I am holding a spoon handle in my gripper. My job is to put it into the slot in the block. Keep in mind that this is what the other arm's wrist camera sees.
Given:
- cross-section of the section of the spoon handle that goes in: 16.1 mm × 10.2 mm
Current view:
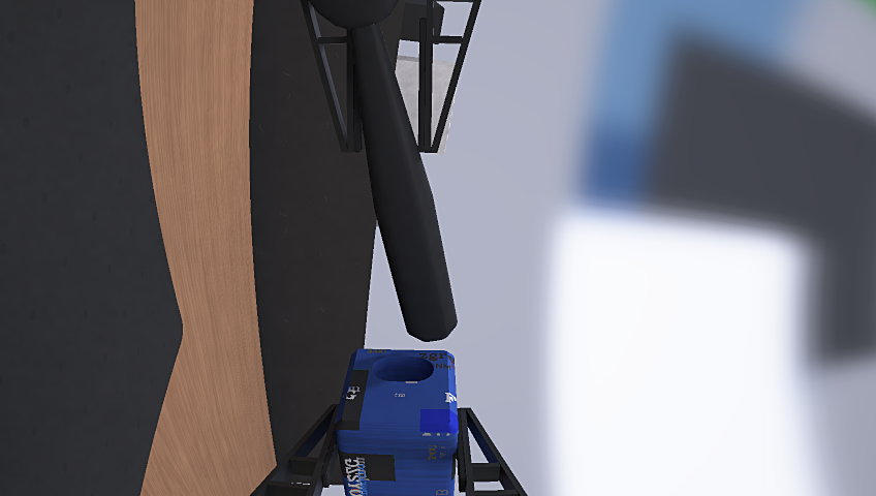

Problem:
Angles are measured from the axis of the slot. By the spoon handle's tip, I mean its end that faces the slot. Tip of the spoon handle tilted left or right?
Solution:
Right

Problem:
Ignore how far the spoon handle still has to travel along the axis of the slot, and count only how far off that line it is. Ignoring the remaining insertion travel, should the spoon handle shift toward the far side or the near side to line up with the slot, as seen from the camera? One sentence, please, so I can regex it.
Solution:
It should shift toward the near side.

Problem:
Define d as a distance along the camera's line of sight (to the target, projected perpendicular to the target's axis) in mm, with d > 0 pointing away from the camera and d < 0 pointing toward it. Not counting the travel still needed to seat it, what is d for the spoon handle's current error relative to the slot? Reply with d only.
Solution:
11

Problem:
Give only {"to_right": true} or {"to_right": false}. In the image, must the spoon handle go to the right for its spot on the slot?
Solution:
{"to_right": false}

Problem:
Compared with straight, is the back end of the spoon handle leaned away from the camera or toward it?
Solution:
Toward the camera

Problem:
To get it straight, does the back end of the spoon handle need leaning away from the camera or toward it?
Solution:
Away from the camera

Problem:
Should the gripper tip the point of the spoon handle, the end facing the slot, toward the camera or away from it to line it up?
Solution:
Toward the camera
